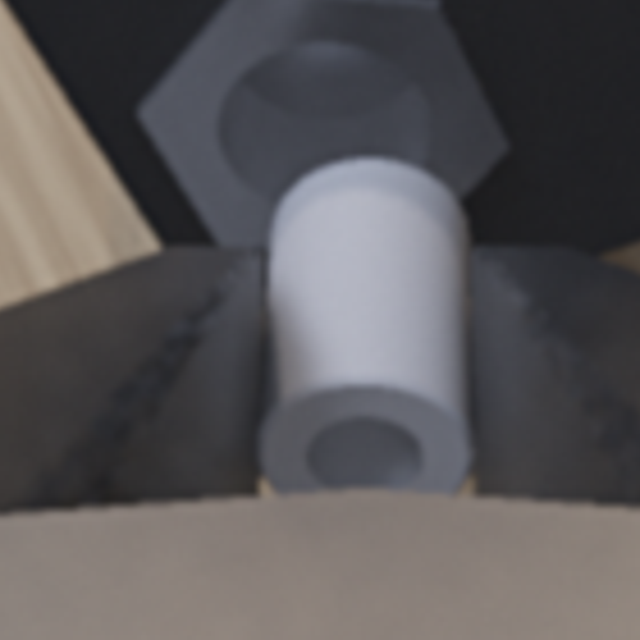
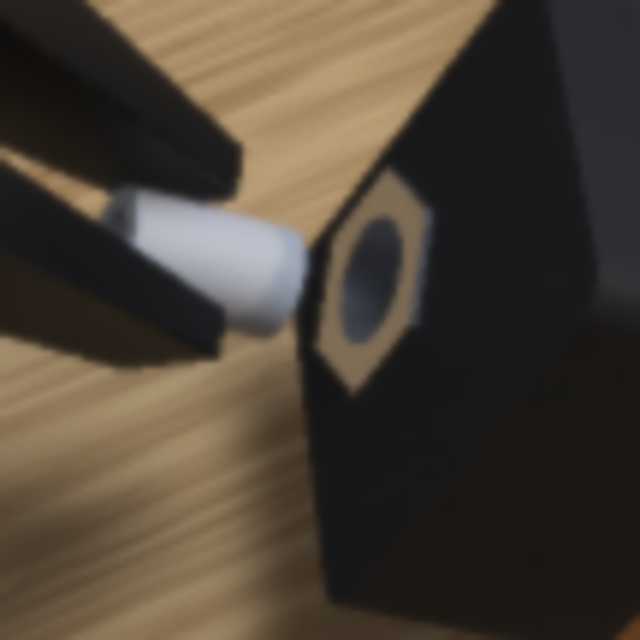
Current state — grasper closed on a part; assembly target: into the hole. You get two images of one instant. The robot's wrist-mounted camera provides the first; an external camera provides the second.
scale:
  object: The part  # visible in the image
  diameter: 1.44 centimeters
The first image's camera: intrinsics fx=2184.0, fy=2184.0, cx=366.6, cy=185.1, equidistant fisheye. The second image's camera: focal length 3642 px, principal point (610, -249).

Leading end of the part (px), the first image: (370, 238)
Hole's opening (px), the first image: (324, 131)
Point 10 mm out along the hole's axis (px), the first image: (322, 212)
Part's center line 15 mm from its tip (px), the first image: (367, 375)
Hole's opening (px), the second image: (370, 279)
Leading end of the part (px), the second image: (277, 284)
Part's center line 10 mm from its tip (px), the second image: (206, 265)
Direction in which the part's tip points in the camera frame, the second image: [0.84, 0.30, 0.46]
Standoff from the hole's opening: 13 mm
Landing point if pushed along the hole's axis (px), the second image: (368, 306)
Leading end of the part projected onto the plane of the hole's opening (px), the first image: (370, 130)
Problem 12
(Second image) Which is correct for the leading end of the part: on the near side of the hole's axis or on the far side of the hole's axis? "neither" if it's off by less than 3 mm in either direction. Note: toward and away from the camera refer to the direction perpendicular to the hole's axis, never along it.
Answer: neither
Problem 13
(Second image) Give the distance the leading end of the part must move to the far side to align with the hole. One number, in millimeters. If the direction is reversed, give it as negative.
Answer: 1
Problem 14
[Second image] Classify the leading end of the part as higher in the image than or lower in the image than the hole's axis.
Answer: Lower
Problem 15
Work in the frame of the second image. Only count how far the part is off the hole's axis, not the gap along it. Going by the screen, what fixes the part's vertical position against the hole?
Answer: Bring it higher
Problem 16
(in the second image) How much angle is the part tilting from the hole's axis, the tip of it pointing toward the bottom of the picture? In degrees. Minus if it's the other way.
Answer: 1.0
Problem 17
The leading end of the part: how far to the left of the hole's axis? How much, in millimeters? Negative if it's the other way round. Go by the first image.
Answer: -4
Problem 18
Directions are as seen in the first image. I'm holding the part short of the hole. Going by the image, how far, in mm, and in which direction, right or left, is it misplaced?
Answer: 4 mm, right
